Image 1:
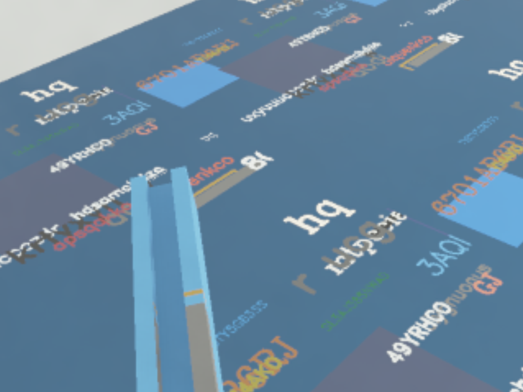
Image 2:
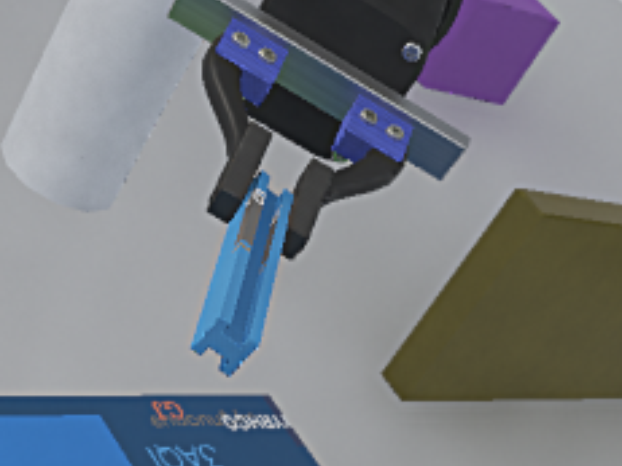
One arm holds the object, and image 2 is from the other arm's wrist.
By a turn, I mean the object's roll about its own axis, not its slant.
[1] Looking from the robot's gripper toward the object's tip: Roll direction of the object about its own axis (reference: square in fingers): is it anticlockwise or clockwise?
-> anticlockwise
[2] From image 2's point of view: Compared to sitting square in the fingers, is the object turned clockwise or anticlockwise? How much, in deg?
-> 10° clockwise
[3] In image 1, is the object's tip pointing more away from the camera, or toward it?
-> away
